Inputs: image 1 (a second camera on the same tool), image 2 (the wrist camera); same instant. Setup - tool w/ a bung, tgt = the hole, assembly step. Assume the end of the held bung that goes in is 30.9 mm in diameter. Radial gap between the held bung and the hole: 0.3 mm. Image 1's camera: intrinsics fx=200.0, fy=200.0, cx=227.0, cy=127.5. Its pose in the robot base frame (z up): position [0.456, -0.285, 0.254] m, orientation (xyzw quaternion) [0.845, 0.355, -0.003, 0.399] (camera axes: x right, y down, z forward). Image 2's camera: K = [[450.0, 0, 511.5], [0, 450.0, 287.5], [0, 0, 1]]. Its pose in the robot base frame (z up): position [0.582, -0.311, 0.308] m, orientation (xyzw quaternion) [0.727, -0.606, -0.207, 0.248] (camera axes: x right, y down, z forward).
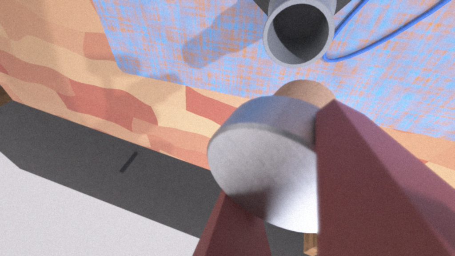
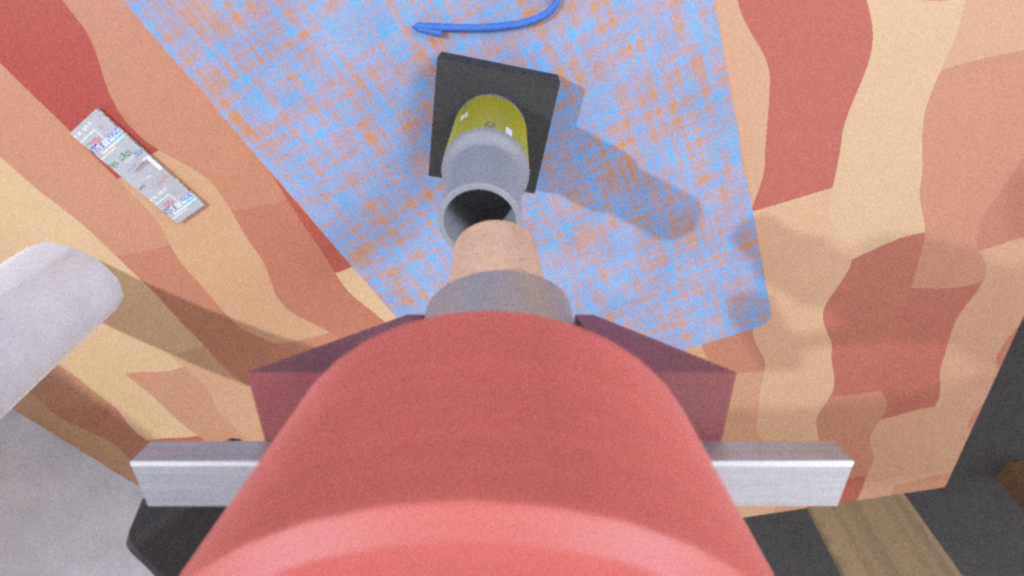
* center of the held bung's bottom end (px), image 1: [303, 109]
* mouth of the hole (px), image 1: [296, 37]
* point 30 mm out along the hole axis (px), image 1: [292, 61]
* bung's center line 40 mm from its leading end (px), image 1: [270, 177]
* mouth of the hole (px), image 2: [479, 222]
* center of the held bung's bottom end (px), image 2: [495, 250]
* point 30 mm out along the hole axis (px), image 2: [475, 261]
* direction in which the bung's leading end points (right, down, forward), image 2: [-0.06, -0.76, 0.64]
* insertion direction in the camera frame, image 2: [0.00, -0.61, 0.79]
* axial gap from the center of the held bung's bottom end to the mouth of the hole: 44 mm
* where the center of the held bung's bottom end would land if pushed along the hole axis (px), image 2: [498, 193]
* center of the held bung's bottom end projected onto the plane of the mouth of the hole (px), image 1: [305, 63]

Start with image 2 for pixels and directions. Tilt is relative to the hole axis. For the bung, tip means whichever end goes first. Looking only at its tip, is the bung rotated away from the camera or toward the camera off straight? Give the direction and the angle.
Toward the camera, 12°

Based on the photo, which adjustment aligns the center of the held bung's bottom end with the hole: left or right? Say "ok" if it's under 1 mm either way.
left

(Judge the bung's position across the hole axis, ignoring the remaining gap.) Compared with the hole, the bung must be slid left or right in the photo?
Left

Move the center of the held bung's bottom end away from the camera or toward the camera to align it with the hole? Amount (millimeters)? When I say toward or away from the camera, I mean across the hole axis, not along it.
away, 15 mm

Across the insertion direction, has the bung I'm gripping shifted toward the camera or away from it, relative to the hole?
It has shifted toward the camera.

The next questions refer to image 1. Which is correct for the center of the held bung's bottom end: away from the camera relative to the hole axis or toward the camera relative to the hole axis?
away

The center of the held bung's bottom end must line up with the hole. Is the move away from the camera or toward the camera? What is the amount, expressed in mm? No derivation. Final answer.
toward, 15 mm
